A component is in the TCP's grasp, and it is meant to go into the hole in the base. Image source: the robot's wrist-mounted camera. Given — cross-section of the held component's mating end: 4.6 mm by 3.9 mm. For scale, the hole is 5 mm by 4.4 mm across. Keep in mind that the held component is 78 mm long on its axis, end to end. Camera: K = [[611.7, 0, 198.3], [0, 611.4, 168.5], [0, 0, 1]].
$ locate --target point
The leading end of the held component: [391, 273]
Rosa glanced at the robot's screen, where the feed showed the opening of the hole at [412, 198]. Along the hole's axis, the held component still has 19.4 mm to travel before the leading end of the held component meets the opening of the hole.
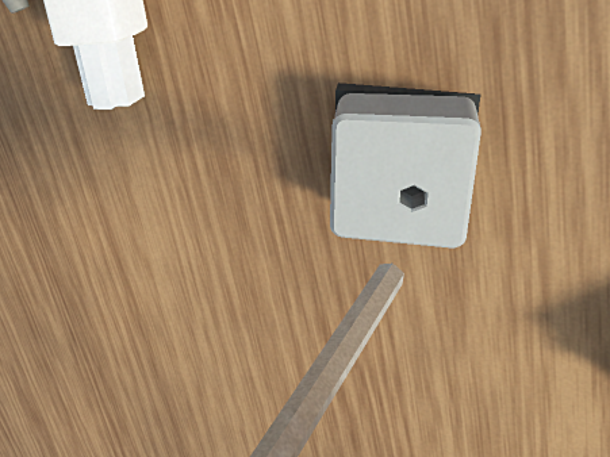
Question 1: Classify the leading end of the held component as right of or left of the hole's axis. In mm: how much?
Left, 3.0 mm

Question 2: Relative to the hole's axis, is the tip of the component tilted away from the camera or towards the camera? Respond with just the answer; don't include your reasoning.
Towards

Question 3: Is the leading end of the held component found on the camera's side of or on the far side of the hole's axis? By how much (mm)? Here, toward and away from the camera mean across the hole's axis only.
Far side, 3.0 mm

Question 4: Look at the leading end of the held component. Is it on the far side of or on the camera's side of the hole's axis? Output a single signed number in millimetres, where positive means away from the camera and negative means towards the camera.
3.0

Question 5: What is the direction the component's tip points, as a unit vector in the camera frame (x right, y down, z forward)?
[0.58, -0.44, 0.69]

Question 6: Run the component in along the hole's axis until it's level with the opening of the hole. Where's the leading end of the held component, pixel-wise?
[394, 211]
